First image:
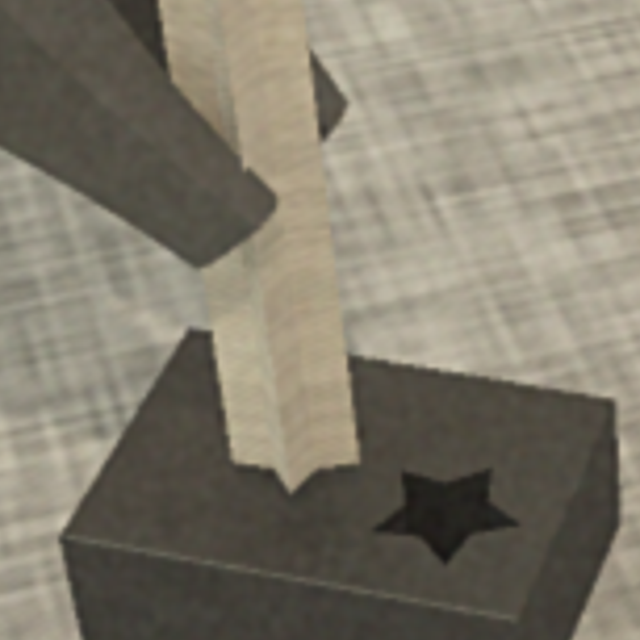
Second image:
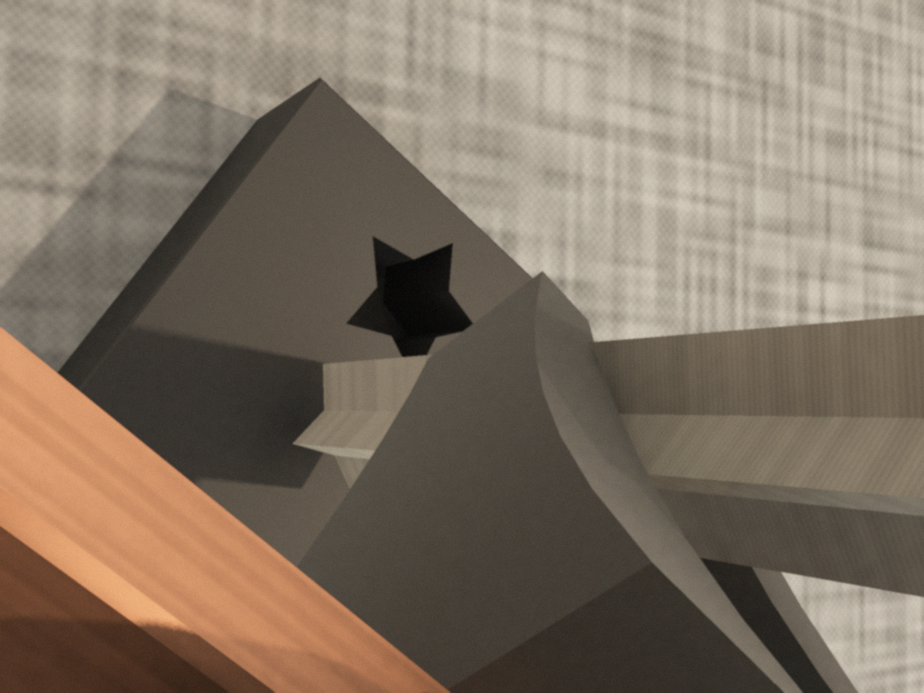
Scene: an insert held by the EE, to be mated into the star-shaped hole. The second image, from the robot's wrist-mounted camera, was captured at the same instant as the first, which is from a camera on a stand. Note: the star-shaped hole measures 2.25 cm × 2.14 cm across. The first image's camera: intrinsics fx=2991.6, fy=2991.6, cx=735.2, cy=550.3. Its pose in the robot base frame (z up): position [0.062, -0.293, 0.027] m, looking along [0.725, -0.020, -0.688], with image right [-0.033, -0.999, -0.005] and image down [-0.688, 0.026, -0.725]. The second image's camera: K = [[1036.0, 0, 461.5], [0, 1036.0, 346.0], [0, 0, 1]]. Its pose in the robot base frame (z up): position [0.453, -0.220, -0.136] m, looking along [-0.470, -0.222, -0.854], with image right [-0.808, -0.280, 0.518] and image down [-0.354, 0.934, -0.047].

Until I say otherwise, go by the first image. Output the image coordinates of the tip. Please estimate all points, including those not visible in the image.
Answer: (298, 448)
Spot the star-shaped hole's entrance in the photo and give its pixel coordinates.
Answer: (446, 511)
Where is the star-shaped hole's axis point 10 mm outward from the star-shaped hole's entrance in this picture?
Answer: (441, 461)
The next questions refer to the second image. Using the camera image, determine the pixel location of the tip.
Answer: (357, 424)
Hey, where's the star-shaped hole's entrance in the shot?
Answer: (413, 302)
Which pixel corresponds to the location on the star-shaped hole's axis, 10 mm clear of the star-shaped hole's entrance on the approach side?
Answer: (447, 296)
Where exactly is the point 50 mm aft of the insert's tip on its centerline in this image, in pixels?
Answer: (582, 433)
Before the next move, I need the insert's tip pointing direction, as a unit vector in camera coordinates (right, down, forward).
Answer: [-0.52, 0.05, 0.85]
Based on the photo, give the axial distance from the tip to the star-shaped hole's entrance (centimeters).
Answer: 0.78 cm
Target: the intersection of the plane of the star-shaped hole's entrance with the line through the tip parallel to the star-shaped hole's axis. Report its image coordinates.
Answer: (334, 423)
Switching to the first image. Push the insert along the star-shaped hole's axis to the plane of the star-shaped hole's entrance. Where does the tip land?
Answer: (304, 487)
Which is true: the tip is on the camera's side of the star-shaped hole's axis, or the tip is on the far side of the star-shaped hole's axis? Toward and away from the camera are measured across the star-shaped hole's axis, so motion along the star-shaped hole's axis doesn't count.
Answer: Far side
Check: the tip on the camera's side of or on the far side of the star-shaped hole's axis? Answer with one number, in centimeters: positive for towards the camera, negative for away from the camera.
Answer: -0.91
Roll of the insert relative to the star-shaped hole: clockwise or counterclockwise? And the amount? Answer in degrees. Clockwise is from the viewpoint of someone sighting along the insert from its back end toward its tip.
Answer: Clockwise, 4°
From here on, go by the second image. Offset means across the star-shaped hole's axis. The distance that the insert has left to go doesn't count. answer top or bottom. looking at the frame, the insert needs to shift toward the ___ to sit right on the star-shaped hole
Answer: top
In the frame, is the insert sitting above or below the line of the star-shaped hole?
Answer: Below
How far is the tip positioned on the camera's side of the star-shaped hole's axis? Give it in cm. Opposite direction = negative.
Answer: 1.45
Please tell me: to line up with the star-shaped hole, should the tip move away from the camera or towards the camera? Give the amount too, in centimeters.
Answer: Away, 1.45 cm
